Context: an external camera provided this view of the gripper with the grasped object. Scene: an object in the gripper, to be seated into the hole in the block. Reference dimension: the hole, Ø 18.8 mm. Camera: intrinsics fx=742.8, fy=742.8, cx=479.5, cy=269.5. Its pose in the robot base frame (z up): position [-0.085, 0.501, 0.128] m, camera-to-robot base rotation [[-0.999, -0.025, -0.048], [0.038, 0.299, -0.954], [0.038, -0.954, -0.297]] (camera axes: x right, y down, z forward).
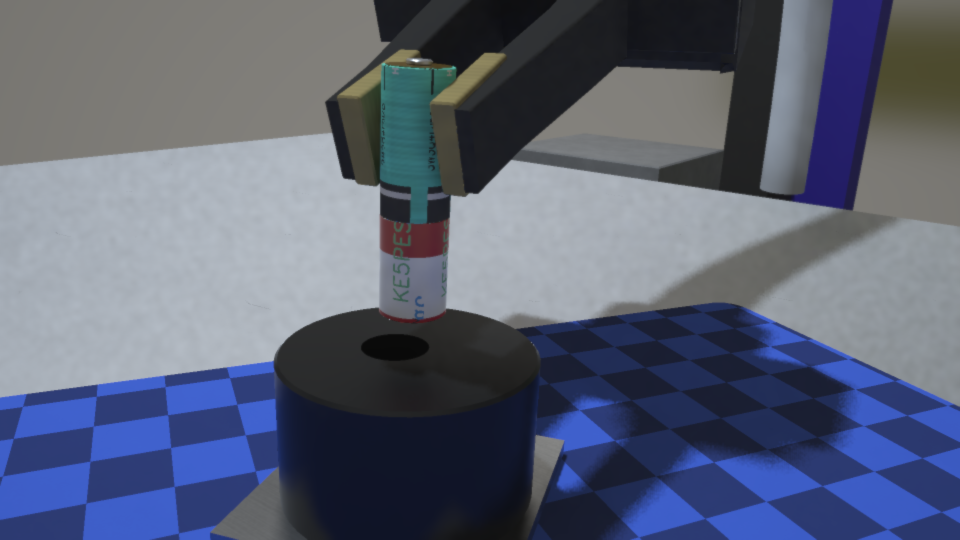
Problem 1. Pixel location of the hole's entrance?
(395, 346)
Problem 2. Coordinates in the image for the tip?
(412, 310)
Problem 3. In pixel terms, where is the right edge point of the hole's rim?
(429, 346)
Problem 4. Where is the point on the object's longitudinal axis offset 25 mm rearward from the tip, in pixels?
(414, 222)
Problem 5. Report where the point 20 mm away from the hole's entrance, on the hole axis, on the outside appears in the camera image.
(395, 277)
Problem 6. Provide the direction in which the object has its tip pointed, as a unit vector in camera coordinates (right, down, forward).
[-0.05, 0.94, 0.33]
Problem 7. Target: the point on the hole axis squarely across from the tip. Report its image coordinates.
(395, 311)
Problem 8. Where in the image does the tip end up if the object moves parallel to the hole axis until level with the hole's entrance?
(412, 345)
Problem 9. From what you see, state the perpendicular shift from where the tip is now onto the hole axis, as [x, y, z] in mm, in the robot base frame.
[4.6, 1.1, 0.0]
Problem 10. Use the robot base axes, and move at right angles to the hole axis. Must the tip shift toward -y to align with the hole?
No
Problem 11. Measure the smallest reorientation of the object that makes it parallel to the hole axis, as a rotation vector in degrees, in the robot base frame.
[2, 1, 0]
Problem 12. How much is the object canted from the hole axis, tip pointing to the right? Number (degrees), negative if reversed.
-1
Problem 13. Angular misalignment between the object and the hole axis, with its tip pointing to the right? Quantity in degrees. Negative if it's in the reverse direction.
-1
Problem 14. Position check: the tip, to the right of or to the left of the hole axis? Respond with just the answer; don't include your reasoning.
Right
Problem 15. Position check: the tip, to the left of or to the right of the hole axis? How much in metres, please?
0.0046 m right
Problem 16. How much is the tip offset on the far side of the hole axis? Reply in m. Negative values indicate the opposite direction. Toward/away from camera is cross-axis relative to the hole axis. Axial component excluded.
0.0009
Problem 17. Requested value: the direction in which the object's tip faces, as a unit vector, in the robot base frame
[0.01, -0.03, -1.00]
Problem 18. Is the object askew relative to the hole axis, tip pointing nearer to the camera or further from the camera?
Further
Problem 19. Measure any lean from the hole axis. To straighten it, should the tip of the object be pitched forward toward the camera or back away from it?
The tip should be pitched forward toward the camera.
